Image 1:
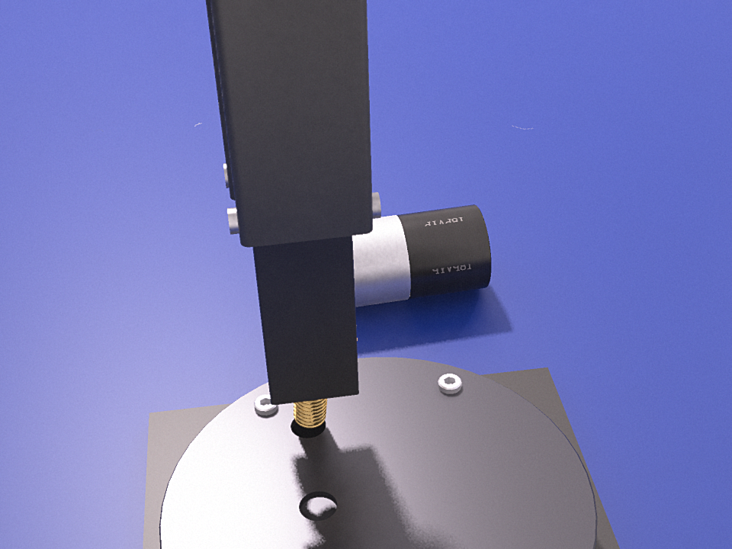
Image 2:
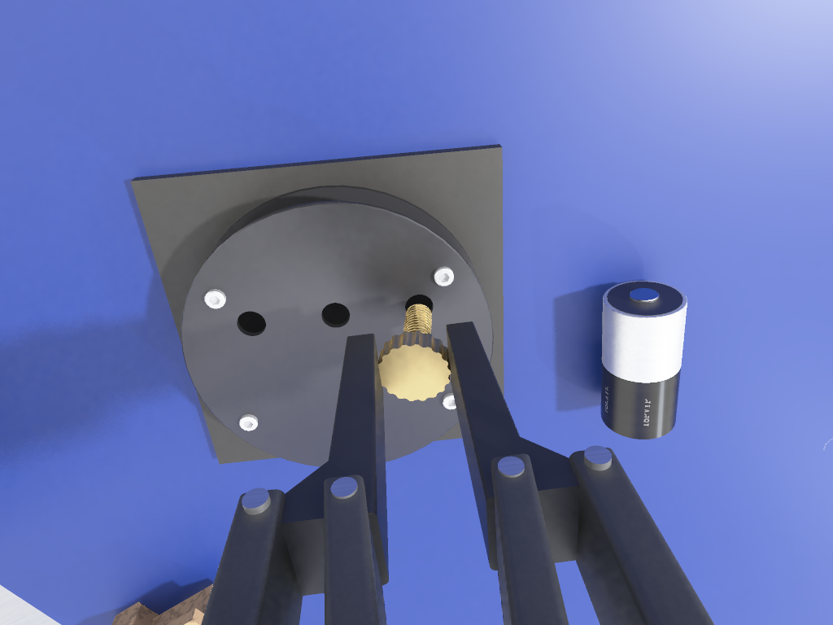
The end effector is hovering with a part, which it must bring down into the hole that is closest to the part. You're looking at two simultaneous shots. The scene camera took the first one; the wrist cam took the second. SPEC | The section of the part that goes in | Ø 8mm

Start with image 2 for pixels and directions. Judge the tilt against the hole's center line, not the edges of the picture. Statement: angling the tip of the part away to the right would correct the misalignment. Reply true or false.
false
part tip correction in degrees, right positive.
-7
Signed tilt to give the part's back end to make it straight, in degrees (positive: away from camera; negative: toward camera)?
-5°
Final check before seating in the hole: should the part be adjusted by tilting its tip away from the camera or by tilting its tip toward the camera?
It should be adjusted by tilting its tip 5° away from the camera.
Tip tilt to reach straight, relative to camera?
5° away from the camera.
